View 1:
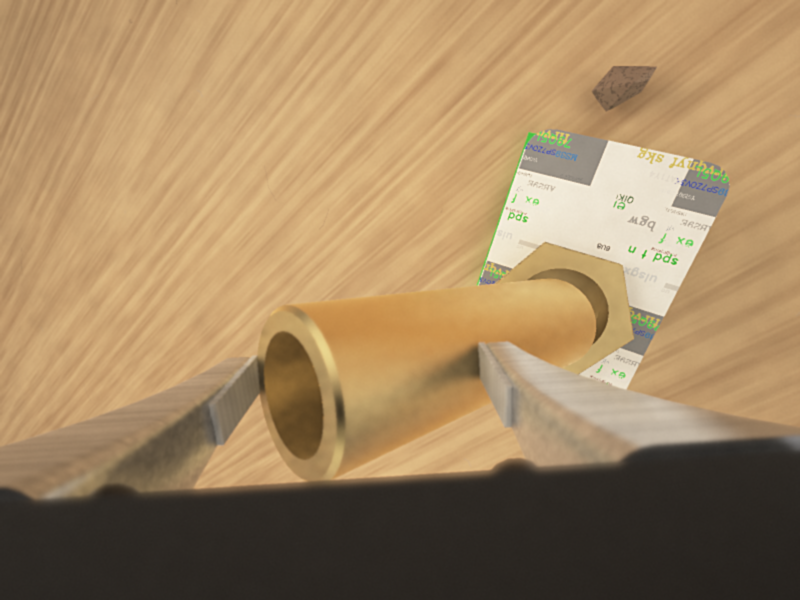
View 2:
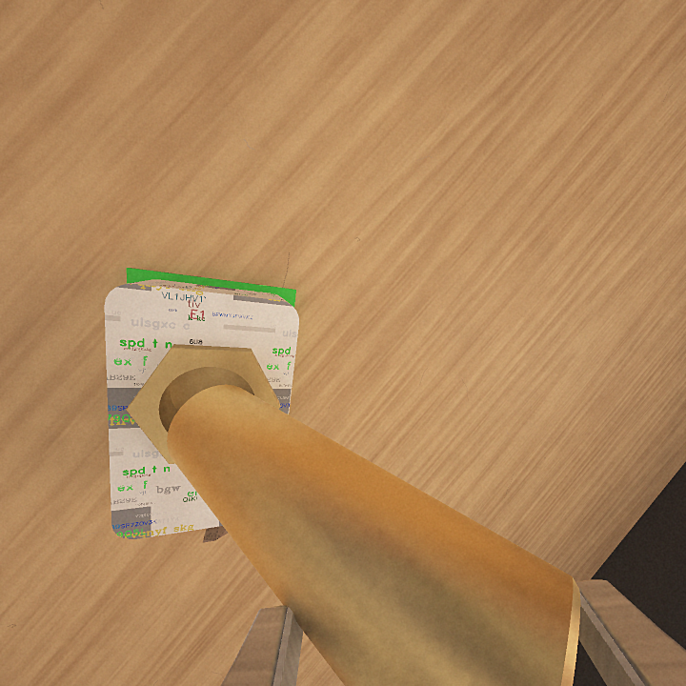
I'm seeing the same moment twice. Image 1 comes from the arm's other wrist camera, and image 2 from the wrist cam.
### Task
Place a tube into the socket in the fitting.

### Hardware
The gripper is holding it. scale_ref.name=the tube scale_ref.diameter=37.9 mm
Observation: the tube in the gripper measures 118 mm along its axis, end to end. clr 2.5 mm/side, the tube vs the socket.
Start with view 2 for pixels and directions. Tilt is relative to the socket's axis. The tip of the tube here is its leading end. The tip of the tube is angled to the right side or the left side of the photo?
It is angled to the left side.

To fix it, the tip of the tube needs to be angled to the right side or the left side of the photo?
It needs to be angled to the right side.

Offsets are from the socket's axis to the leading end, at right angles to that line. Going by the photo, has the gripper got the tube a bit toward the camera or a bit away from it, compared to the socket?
A bit toward the camera, 1.4 mm.

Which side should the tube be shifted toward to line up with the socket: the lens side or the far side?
the far side

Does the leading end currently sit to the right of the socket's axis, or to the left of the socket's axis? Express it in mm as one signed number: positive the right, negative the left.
4.4
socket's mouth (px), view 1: (557, 313)
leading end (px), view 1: (549, 322)
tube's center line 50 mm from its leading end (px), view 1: (480, 342)
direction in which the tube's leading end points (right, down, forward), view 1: [0.73, -0.09, 0.68]
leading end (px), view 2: (217, 427)
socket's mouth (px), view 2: (209, 408)
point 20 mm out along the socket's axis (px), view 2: (205, 430)
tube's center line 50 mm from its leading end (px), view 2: (288, 488)
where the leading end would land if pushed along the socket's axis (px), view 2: (220, 406)
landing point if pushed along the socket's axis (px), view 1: (547, 311)

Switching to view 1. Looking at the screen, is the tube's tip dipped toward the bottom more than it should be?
Yes

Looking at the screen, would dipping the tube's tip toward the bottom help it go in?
No
